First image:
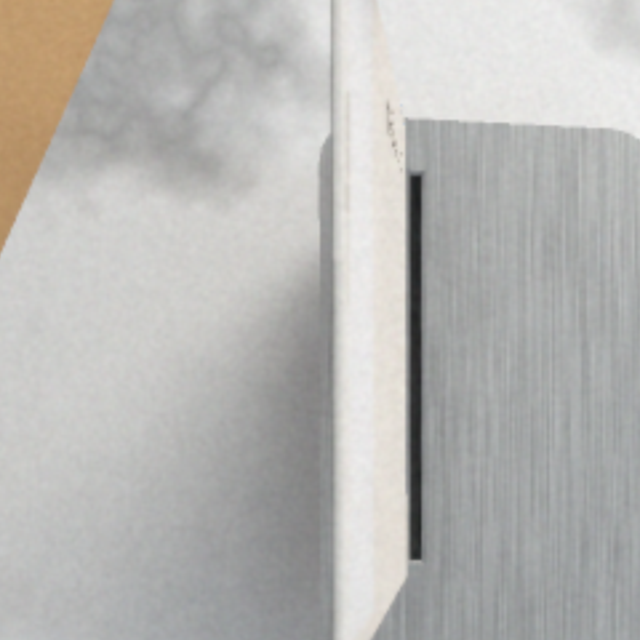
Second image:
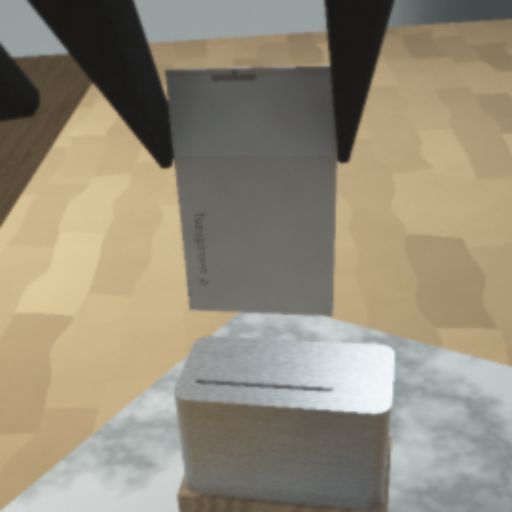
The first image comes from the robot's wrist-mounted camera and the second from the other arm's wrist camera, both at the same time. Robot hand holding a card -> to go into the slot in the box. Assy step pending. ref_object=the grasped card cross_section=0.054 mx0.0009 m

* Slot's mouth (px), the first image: [415, 368]
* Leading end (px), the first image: [402, 353]
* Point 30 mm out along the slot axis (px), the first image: [405, 354]
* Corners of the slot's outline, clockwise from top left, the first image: [409, 179], [420, 179], [420, 555], [409, 555]
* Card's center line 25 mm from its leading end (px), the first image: [390, 338]
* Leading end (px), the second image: [260, 312]
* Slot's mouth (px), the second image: [263, 385]
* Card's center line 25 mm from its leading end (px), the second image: [257, 251]
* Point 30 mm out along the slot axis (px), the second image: [260, 320]
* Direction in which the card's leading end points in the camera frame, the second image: [0.07, 0.78, 0.62]
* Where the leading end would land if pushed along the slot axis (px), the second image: [263, 385]
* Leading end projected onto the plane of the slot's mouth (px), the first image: [413, 368]
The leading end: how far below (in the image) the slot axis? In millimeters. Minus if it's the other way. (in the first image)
0.0
